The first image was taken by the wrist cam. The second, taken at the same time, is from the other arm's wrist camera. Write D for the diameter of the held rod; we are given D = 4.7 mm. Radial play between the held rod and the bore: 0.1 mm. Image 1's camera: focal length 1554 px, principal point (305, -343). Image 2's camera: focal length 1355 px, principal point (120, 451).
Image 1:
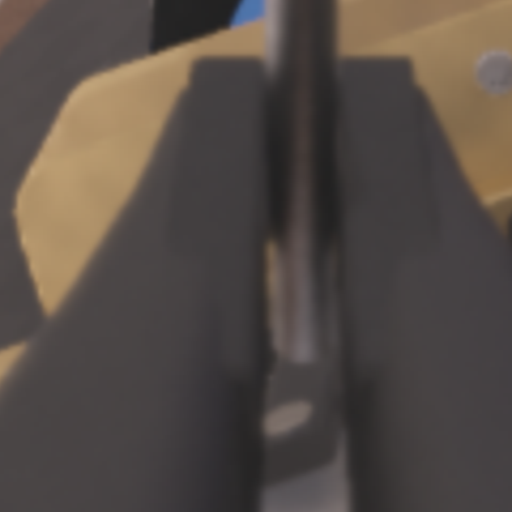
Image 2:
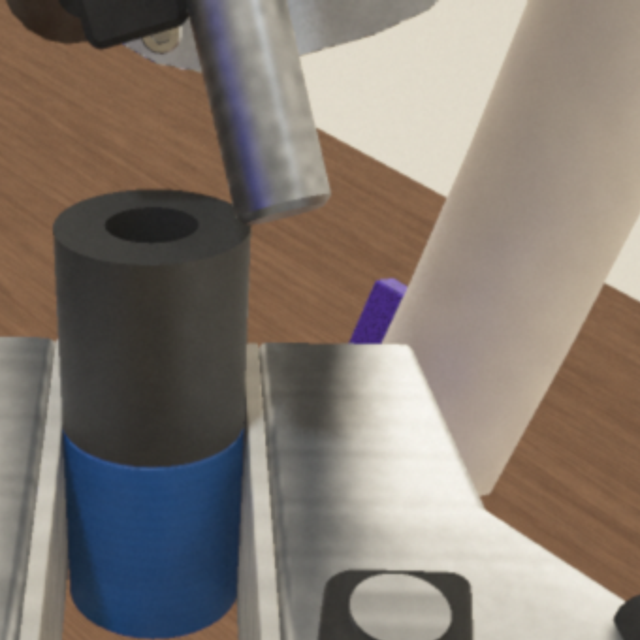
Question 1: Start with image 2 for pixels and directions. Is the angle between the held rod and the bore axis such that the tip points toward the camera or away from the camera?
toward
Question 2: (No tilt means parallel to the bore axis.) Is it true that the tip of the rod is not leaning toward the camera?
No
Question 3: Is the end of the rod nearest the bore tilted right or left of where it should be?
right
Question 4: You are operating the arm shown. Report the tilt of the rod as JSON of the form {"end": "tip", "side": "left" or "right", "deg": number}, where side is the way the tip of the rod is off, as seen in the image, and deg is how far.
{"end": "tip", "side": "right", "deg": 14}
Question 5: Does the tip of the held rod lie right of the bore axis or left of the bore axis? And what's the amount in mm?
right, 7 mm
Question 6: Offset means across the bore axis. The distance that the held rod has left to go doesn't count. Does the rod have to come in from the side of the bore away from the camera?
No
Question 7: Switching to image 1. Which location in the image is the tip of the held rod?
(303, 337)
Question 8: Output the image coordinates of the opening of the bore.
(407, 383)
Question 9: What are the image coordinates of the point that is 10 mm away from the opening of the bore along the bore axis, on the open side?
(366, 255)
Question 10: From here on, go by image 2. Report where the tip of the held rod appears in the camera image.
(284, 214)
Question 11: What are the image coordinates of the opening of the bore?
(151, 224)
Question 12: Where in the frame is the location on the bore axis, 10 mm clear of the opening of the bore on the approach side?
(150, 32)
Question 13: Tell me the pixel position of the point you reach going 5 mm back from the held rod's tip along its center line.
(261, 112)
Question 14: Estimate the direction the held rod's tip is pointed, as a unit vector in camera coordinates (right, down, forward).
[0.23, 0.97, 0.06]
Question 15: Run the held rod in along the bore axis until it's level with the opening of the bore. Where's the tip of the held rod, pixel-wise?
(282, 266)
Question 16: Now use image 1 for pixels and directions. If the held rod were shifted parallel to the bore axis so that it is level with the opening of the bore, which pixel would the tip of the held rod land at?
(314, 370)
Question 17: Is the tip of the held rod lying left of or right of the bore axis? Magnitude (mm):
left, 6 mm
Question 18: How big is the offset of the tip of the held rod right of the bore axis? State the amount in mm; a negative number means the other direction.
-6
